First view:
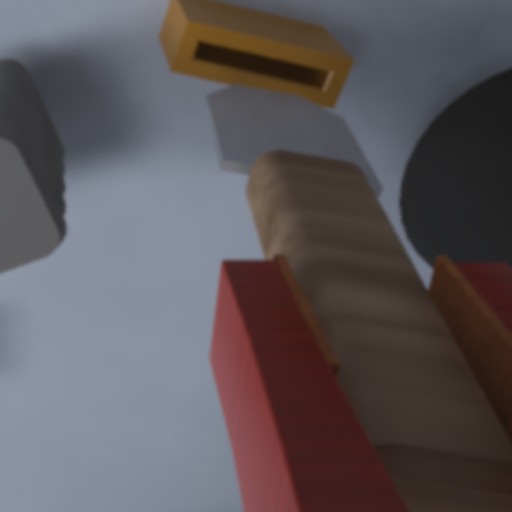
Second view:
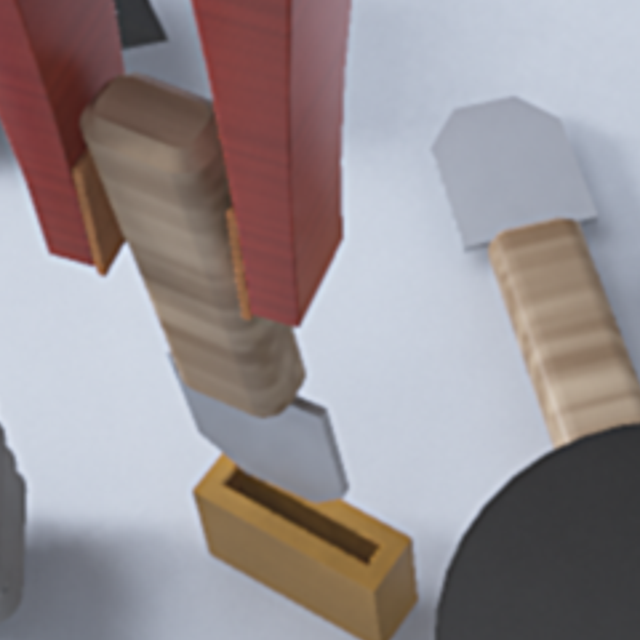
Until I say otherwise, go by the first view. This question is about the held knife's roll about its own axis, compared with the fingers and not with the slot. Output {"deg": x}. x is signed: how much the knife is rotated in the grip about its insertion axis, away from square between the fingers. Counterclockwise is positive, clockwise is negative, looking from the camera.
{"deg": -8}

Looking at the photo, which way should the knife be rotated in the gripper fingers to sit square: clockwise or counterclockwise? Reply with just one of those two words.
counterclockwise

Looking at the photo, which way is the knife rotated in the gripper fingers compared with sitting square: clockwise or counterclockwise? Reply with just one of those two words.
clockwise

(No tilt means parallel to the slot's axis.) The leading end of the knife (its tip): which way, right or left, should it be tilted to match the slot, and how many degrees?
Left, 3°

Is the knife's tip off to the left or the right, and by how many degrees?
The right, 3°

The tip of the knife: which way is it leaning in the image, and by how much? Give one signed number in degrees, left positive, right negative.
-3°

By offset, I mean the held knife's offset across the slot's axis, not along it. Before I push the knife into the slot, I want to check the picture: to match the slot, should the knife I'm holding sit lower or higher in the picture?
higher

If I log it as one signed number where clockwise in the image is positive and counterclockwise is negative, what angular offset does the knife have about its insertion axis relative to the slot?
-4°

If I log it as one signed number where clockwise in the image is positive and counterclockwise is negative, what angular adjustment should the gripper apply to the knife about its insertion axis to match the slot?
4°

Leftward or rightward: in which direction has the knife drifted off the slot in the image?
Leftward

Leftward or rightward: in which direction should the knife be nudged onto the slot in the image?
Rightward

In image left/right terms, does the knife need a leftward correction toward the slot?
No

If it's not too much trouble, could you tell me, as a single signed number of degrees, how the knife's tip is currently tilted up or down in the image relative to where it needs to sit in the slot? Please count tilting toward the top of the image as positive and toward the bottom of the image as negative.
+3°

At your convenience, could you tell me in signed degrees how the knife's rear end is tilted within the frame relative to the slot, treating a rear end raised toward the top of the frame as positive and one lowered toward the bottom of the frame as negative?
-3°
